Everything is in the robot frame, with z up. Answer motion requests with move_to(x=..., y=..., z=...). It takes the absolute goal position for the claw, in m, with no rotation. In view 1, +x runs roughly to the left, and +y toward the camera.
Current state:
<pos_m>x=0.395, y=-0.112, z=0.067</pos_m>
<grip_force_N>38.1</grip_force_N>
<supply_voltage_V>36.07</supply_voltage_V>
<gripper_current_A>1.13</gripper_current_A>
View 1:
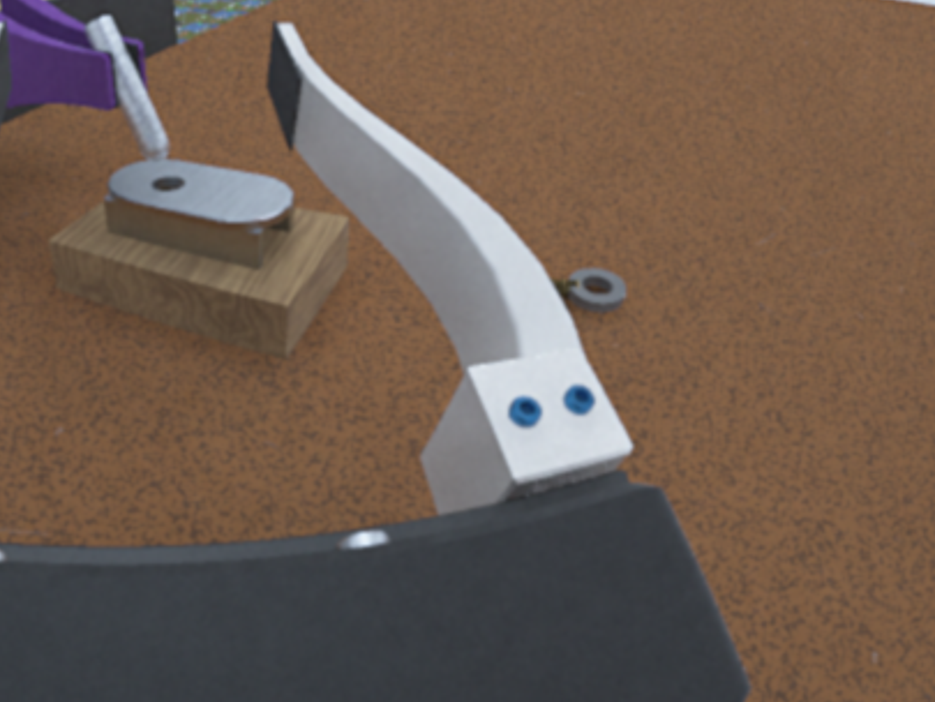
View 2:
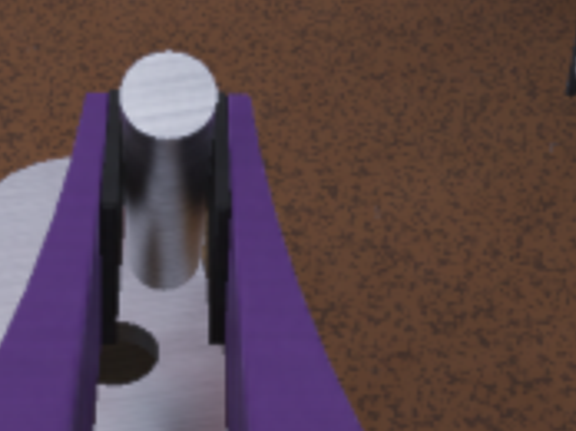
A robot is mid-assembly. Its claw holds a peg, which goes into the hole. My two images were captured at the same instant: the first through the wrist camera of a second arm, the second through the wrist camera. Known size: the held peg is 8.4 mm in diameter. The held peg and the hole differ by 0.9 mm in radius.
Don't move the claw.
move_to(x=0.395, y=-0.112, z=0.067)

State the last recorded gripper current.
1.13 A
